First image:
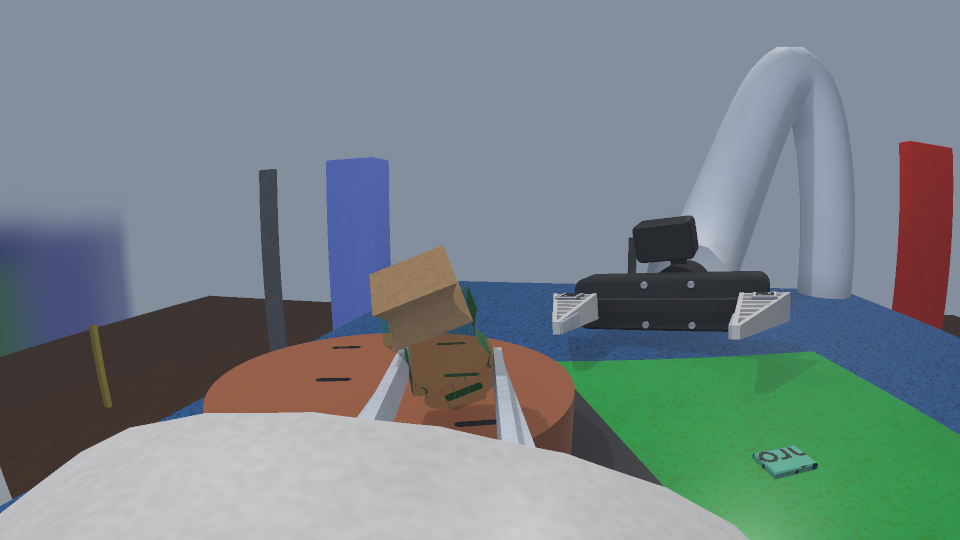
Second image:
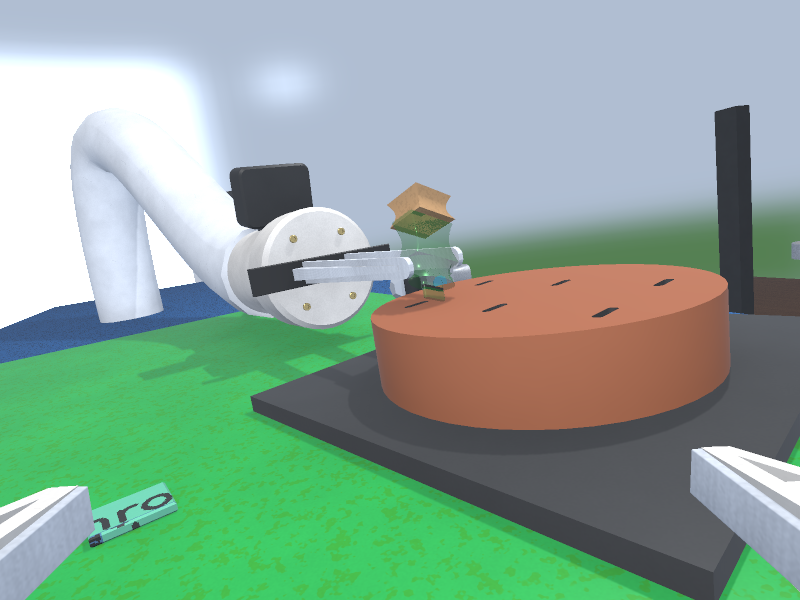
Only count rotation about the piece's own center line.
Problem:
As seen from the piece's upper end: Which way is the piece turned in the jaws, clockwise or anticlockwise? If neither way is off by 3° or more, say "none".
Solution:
anticlockwise

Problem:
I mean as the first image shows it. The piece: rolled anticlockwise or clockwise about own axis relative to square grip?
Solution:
anticlockwise
